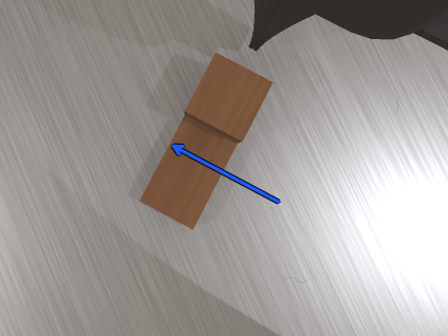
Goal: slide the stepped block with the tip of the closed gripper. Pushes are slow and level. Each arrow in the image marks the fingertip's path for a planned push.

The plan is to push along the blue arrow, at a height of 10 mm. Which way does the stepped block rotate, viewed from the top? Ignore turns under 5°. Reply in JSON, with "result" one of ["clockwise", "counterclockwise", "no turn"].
{"result": "clockwise"}
